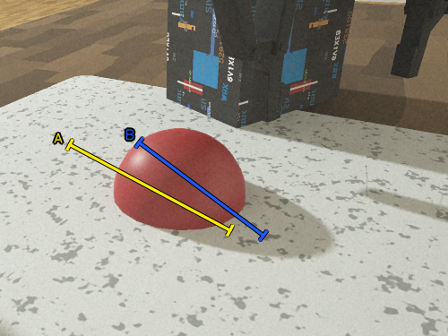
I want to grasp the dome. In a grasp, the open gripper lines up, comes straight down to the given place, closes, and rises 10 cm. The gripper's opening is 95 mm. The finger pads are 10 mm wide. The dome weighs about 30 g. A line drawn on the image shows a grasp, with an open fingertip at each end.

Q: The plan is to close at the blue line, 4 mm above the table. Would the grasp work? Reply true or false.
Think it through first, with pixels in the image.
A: Open fingertips: [139, 142] and [263, 235]
Way in: clear.
The fingers overlap it by 25 mm from their tips.
Width at the pads: 55 mm
Once gripped, the pads press on it about 15° from head-on.
Weight: about 30 g
Center of mass: [178, 171], 7 mm horizontally from the middle of where it's gripped
The pads can hold that.
Answer: true
